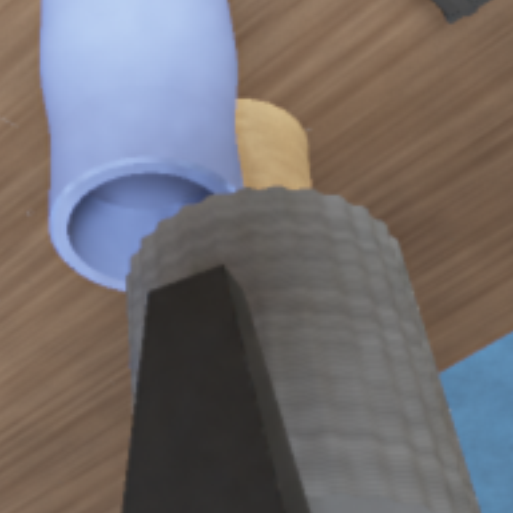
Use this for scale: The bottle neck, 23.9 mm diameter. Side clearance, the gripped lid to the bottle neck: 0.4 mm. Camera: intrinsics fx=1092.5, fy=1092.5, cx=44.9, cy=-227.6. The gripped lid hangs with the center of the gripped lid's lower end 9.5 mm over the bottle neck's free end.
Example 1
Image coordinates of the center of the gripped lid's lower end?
x=263, y=279
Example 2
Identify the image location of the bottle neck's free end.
x=149, y=230
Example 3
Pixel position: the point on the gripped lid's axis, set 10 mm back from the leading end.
x=279, y=368
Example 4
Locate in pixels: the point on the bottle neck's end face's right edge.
x=245, y=223
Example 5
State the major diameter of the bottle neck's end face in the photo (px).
192 px
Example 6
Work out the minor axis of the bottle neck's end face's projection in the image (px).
129 px
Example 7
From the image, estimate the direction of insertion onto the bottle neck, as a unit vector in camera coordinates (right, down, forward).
[0.03, -0.48, 0.88]
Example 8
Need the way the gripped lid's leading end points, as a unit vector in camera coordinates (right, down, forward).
[0.01, -0.50, 0.87]
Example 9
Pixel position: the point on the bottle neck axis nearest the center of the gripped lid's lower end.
x=153, y=302
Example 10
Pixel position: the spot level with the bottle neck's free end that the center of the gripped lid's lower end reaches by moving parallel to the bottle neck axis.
x=251, y=207
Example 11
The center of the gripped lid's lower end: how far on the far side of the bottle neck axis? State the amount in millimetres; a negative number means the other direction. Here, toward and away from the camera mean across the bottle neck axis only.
-3
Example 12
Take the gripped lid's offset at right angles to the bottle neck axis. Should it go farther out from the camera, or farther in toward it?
Farther out from the camera, 3 mm.
